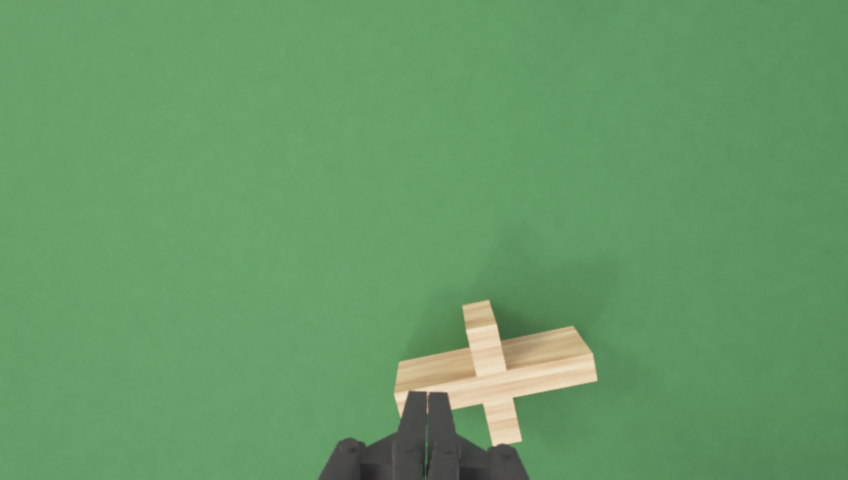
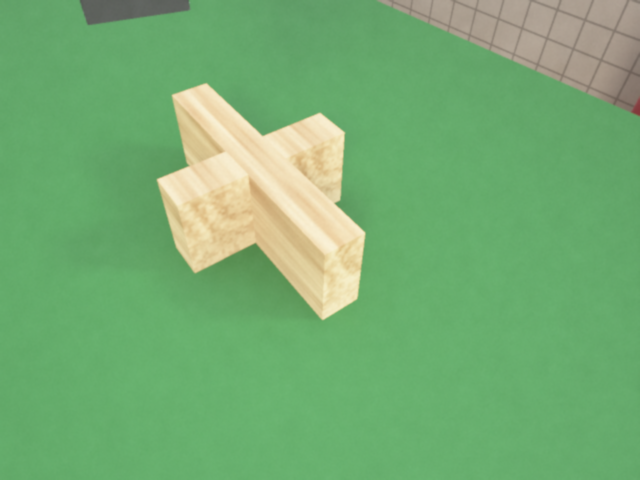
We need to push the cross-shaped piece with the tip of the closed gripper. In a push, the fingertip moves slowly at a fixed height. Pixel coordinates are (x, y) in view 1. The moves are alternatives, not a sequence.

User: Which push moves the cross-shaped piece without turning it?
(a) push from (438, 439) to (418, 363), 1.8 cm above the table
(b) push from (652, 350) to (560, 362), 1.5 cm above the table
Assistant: (b)
